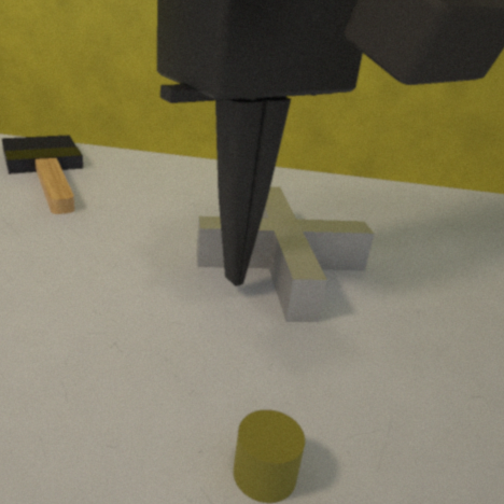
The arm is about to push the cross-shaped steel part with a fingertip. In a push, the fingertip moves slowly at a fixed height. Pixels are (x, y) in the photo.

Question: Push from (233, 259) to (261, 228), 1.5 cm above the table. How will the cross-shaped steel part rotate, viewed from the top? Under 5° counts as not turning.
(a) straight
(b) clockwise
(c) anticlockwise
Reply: b
